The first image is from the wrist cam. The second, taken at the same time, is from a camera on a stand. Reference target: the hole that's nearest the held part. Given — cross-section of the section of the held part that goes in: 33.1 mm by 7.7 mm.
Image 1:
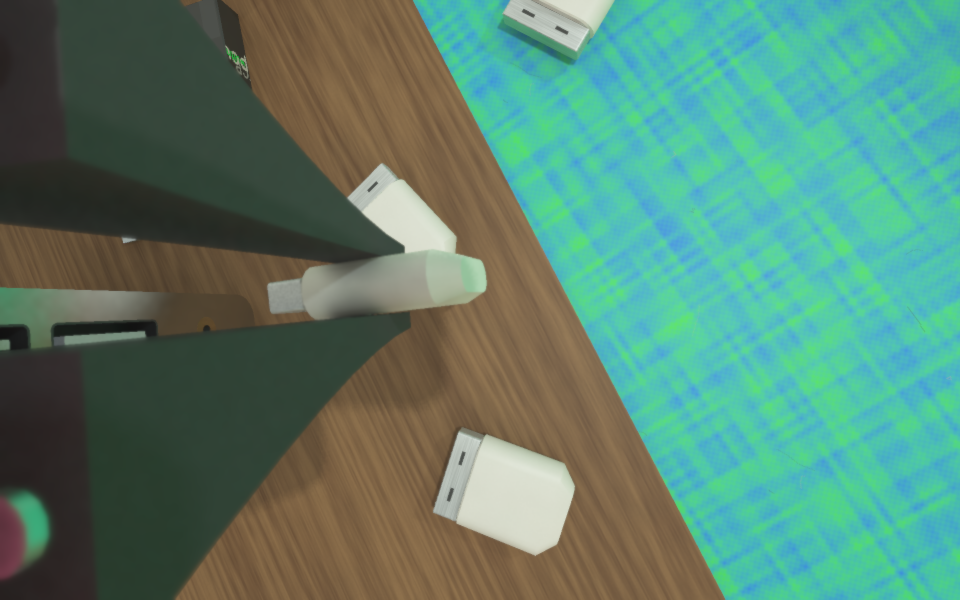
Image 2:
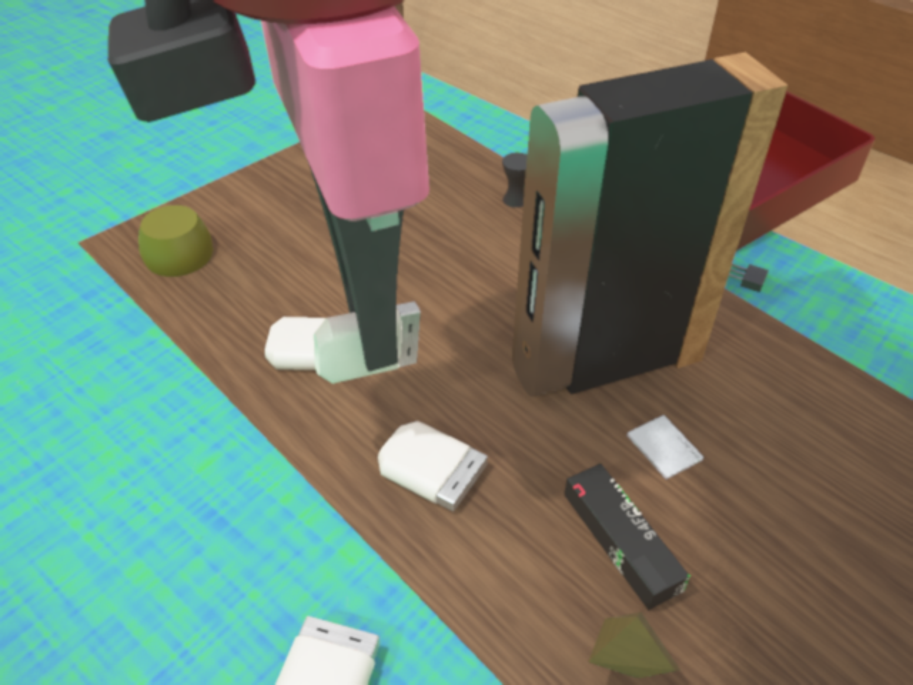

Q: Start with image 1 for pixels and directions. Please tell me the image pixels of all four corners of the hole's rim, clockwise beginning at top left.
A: (52, 325), (155, 321), (157, 347), (54, 357)
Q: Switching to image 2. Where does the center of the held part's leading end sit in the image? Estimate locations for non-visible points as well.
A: (415, 332)
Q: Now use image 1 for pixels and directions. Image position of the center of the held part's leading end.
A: (307, 297)
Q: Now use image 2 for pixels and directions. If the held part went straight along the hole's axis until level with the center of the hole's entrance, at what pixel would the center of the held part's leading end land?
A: (536, 301)
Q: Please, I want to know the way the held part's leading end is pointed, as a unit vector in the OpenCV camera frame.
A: [0.92, -0.21, 0.33]
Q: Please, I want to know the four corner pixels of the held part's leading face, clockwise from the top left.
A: (414, 300), (420, 311), (416, 363), (411, 353)
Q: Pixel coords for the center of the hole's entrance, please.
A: (531, 292)
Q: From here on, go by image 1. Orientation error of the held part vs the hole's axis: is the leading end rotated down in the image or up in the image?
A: Down
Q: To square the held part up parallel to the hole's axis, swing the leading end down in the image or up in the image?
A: Up
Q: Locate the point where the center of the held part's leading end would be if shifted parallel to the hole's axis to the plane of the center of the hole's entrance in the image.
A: (111, 316)
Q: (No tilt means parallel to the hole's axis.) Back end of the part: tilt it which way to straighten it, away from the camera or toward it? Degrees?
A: Away from the camera, 5°
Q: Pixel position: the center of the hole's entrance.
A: (110, 337)
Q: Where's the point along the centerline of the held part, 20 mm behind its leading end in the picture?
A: (374, 288)
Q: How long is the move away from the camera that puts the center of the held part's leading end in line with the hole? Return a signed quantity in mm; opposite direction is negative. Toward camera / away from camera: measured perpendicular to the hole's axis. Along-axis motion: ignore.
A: -0.9
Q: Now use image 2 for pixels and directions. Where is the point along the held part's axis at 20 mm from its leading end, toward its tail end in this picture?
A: (374, 341)
